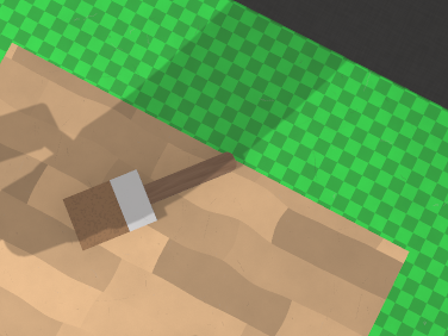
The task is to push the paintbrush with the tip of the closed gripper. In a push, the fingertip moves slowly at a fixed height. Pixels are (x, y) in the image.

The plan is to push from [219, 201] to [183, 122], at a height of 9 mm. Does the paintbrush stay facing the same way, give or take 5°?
No.
